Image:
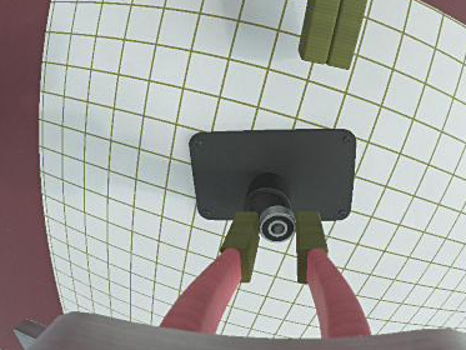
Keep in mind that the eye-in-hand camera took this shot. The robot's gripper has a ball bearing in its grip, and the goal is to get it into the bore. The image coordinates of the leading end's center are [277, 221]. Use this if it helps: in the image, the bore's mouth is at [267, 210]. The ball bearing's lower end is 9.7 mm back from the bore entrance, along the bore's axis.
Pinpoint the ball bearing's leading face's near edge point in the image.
[278, 205]
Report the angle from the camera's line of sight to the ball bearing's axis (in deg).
35
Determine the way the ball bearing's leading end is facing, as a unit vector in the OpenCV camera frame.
[0.06, -0.43, 0.90]
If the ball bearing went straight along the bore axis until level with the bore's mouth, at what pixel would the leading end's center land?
[277, 211]
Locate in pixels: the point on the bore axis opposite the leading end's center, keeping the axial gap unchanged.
[265, 220]
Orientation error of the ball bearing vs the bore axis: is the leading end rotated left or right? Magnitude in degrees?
6° left
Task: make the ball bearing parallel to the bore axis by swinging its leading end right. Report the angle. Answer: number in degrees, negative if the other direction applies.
6
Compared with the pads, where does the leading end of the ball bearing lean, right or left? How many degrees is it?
5° left
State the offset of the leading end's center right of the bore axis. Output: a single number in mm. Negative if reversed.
5.4
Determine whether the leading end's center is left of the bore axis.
no
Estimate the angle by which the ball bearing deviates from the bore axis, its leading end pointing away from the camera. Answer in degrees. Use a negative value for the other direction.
-3
